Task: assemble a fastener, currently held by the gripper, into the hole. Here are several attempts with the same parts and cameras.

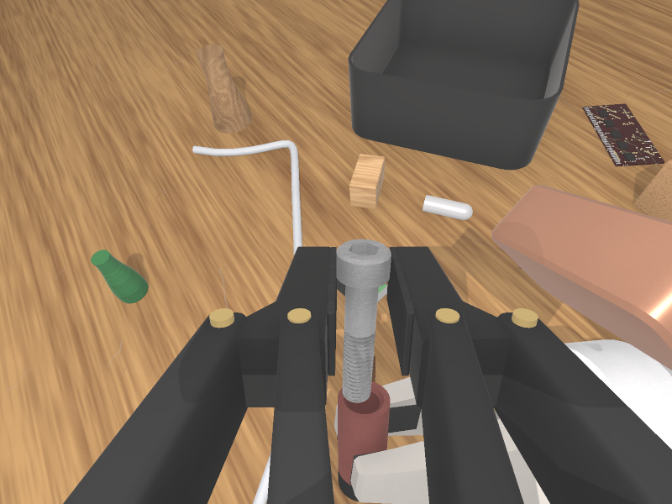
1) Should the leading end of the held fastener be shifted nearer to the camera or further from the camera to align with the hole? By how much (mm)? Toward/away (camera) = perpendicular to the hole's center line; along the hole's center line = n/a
nearer, 2 mm
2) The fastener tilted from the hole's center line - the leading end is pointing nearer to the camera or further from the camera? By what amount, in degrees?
further, 2°
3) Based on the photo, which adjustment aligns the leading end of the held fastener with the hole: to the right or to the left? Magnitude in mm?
right, 3 mm
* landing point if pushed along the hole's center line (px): (356, 394)

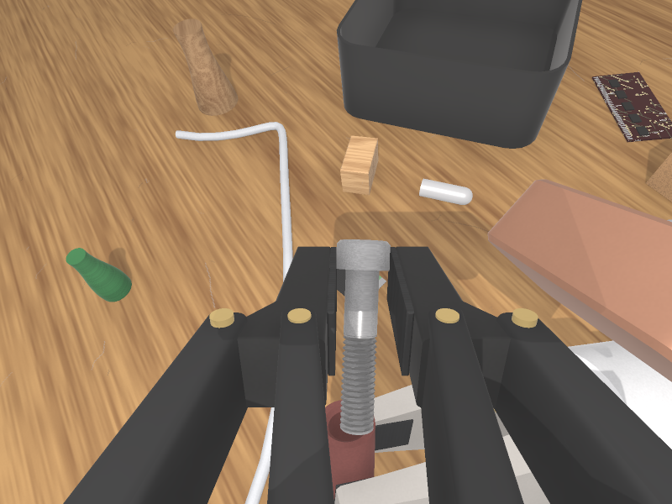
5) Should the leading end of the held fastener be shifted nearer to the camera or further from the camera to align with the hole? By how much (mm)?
further, 5 mm
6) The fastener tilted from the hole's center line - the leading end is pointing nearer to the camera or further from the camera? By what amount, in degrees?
nearer, 29°
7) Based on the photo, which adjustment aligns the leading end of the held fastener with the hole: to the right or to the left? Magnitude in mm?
left, 3 mm
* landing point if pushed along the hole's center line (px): (356, 436)

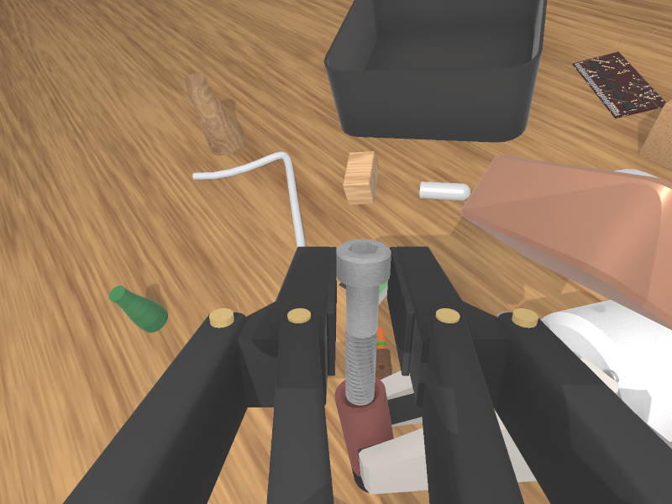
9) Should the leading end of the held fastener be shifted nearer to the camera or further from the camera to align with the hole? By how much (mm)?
further, 2 mm
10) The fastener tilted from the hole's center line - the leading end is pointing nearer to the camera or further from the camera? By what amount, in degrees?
further, 1°
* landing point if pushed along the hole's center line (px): (360, 397)

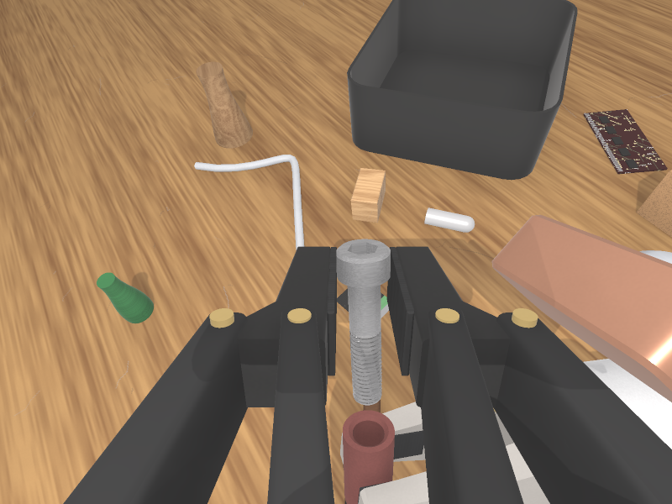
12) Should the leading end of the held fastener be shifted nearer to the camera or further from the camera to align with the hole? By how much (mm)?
nearer, 4 mm
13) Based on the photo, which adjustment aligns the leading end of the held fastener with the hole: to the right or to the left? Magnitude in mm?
0 mm
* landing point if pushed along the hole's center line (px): (367, 419)

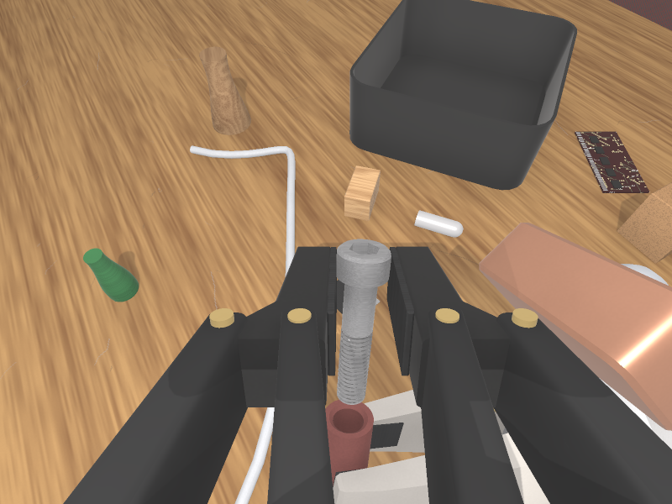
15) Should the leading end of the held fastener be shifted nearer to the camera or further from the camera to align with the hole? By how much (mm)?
0 mm
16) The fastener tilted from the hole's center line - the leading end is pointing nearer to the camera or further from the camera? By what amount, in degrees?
0°
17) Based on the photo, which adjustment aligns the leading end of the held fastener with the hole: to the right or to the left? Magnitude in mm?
0 mm
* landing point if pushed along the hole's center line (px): (348, 418)

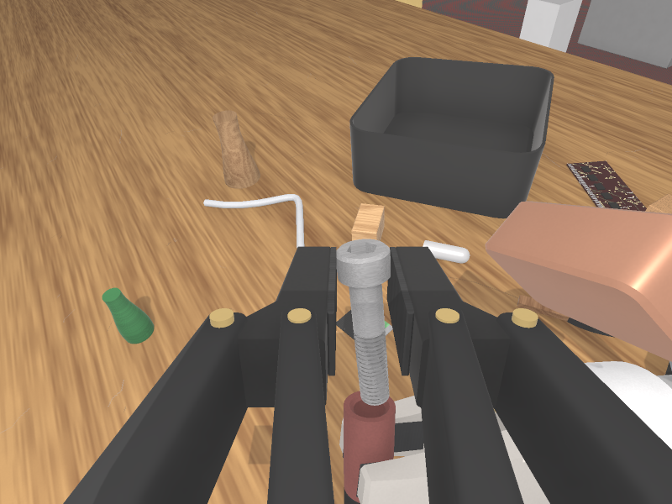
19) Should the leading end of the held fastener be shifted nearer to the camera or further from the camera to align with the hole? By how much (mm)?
further, 1 mm
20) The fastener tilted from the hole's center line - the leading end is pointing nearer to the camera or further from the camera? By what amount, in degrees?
further, 10°
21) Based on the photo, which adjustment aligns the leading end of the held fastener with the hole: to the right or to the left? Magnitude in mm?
left, 2 mm
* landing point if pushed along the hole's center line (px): (374, 406)

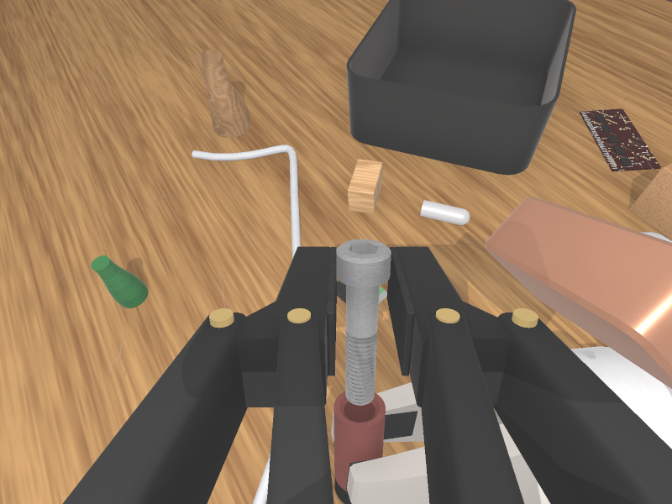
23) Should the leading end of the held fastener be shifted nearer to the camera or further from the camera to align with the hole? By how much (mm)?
0 mm
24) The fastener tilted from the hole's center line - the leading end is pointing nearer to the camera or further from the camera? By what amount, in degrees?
0°
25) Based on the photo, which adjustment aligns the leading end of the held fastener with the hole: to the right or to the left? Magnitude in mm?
0 mm
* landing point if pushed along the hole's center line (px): (359, 406)

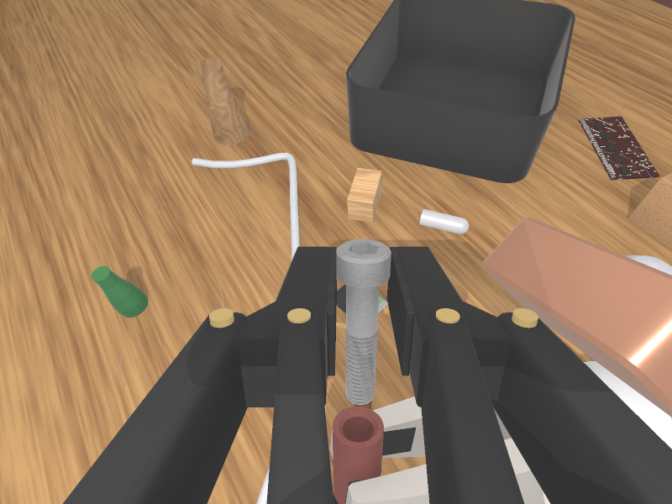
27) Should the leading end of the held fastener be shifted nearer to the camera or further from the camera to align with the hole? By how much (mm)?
nearer, 2 mm
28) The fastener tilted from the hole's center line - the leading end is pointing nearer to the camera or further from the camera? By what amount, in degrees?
0°
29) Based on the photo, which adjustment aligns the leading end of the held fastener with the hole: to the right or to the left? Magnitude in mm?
0 mm
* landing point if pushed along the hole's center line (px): (359, 420)
